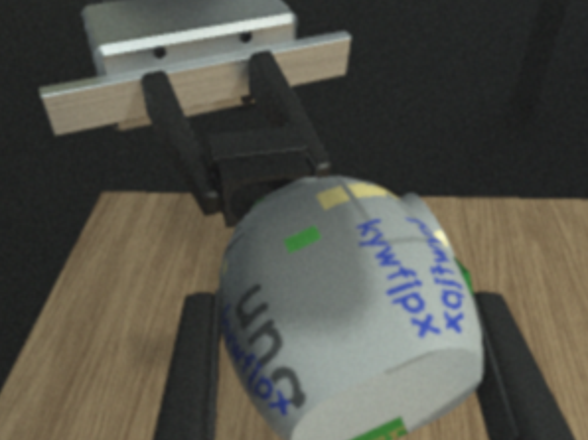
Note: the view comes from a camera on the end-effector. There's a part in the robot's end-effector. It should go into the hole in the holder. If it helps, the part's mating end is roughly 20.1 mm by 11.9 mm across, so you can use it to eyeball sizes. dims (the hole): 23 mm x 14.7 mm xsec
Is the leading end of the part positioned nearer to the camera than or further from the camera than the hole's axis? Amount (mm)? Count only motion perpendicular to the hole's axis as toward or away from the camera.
Nearer, 22 mm
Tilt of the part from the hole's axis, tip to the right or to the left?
Left
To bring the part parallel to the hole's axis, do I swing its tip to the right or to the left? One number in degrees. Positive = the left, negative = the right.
-4
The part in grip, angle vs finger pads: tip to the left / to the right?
Left
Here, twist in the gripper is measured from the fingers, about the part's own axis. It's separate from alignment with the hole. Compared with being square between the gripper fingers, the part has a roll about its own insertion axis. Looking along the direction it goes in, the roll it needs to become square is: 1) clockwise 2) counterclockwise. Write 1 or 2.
1
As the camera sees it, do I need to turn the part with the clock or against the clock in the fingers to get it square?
with
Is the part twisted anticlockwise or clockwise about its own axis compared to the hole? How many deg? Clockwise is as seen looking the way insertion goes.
Anticlockwise, 21°
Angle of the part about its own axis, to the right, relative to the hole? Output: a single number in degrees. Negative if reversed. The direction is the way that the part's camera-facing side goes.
-21
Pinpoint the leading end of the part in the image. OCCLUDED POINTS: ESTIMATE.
(289, 205)
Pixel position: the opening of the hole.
(267, 200)
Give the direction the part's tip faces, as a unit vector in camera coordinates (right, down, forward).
[-0.27, -0.60, 0.75]
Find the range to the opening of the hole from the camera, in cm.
15.7 cm
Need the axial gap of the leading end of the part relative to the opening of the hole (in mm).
30 mm
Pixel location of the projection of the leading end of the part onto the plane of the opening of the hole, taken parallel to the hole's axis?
(264, 137)
